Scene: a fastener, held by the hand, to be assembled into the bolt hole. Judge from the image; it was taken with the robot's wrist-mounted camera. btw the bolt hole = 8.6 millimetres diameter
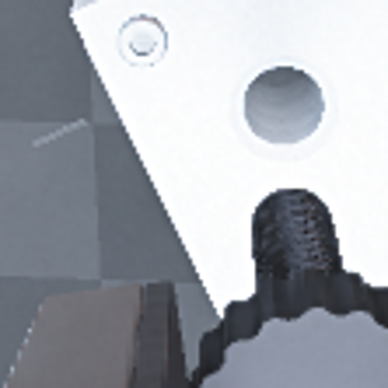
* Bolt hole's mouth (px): (284, 110)
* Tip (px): (291, 225)
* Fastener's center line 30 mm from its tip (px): (315, 371)
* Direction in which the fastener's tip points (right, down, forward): [-0.04, -0.20, 0.98]
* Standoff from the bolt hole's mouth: 2.17 cm
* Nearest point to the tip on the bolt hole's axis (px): (294, 179)
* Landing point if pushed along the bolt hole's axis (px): (281, 150)
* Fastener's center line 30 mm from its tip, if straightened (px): (310, 365)
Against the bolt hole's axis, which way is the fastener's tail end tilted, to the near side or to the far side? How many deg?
Far side, 1.0°
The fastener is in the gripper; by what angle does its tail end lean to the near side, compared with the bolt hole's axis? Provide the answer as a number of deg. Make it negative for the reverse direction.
-1.0
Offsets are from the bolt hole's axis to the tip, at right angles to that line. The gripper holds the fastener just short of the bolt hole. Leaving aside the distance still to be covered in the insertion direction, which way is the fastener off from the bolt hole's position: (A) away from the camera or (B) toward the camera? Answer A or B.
A
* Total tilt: 1.2°
